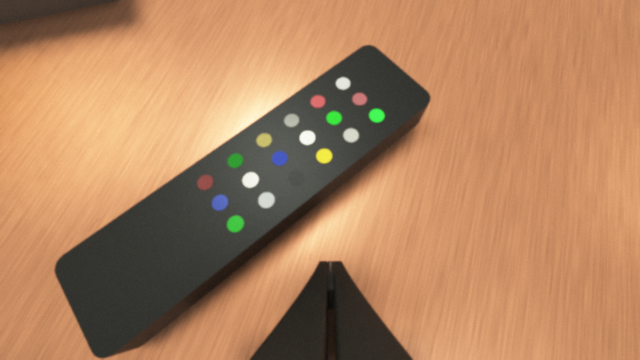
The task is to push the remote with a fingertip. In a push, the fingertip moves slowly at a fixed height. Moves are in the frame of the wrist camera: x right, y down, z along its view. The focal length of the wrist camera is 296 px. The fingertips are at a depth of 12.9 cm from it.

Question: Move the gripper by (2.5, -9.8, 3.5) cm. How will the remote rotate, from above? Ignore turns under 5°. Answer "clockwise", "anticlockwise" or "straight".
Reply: anticlockwise

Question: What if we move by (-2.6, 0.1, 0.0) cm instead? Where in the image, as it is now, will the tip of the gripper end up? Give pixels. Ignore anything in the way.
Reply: (271, 273)
